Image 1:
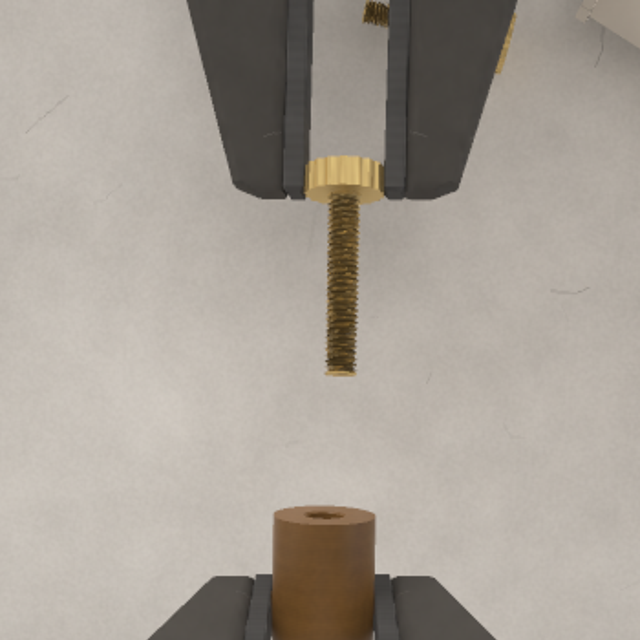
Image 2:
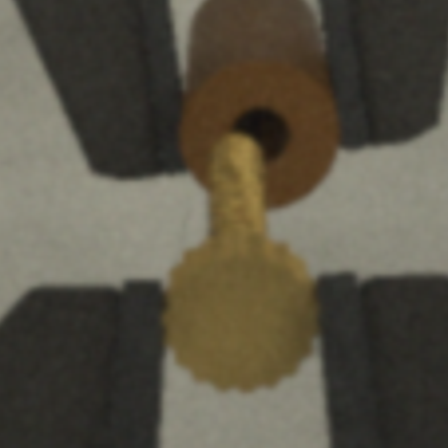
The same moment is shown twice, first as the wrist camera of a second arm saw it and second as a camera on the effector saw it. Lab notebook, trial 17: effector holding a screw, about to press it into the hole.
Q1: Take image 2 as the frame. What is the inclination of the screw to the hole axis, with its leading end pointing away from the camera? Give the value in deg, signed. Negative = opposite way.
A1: -6.3
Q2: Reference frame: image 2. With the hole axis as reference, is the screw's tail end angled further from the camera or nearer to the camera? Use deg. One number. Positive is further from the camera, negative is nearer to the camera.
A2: 6.3
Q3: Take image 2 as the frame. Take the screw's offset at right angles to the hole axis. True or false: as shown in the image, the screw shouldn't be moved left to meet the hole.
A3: True
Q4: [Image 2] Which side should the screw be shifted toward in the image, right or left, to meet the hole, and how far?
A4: Right, 2.0 mm
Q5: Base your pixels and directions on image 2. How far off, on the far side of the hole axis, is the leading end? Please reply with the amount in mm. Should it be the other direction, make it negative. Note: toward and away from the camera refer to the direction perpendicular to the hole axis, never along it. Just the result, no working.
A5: -3.8
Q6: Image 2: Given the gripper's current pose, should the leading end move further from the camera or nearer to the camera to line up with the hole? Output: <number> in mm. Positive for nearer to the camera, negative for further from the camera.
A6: -3.8
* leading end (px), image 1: (340, 375)
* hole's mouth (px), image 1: (324, 514)
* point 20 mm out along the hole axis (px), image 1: (327, 355)
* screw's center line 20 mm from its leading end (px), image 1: (344, 208)
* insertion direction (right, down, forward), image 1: [-0.02, 0.99, 0.11]
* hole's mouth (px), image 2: (259, 136)
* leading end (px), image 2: (234, 158)
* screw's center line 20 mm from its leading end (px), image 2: (240, 287)
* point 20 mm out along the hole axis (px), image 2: (264, 218)
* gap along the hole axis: 17.7 mm
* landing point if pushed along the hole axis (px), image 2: (233, 93)
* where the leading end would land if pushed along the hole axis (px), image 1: (337, 521)
